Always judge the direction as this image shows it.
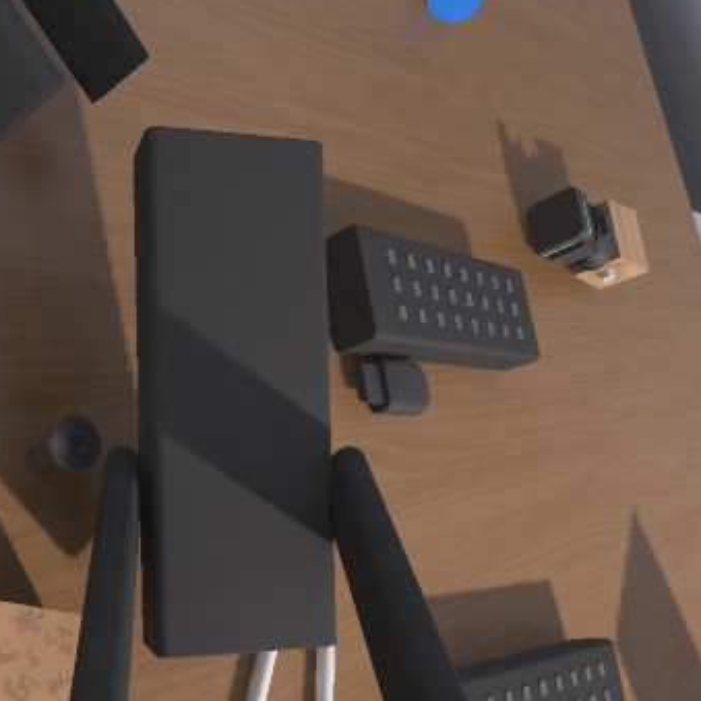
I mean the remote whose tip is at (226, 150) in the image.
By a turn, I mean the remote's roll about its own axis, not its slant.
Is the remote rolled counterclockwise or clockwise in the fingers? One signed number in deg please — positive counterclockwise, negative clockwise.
-13
